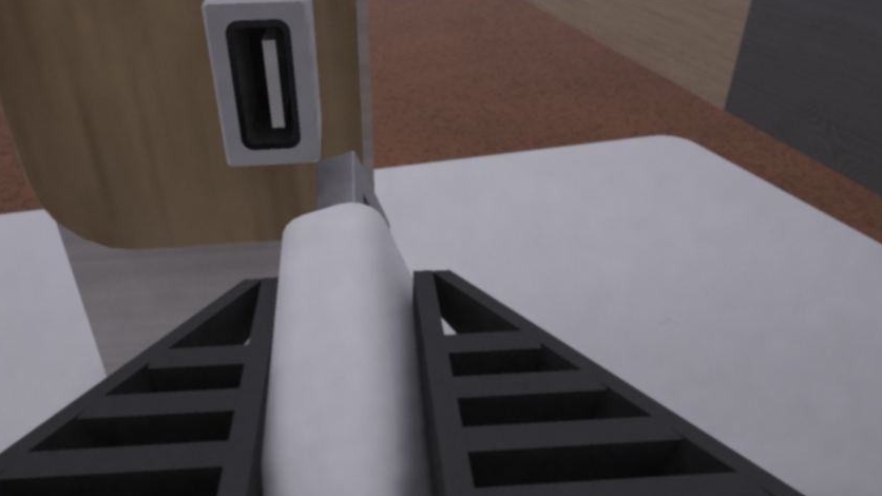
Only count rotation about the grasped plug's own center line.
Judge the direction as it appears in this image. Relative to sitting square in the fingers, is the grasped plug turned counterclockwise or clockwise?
Counterclockwise
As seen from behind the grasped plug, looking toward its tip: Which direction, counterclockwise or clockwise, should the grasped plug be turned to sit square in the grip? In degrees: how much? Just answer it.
Clockwise, 19°
